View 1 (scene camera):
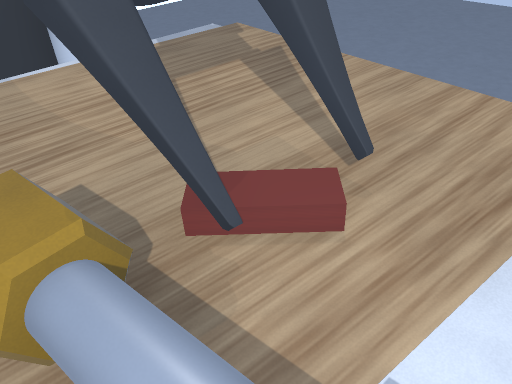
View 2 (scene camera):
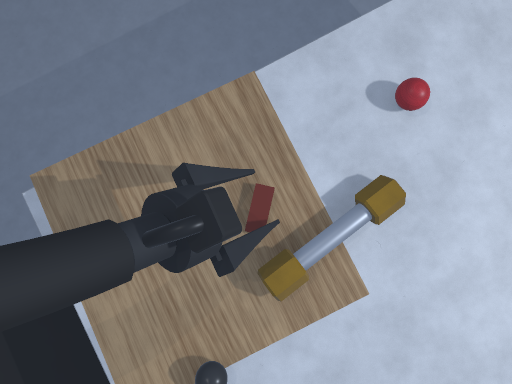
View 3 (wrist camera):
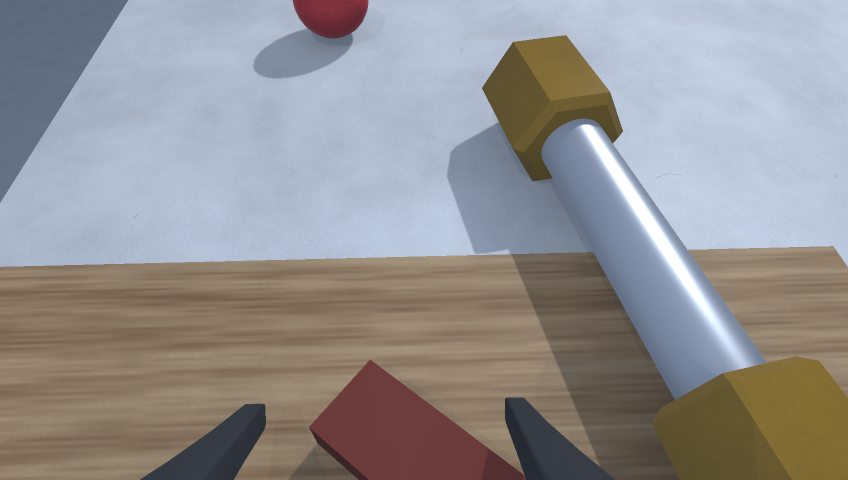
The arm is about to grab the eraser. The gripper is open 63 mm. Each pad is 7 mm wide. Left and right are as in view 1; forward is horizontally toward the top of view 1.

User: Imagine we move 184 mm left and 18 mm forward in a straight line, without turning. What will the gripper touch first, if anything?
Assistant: The dumbbell
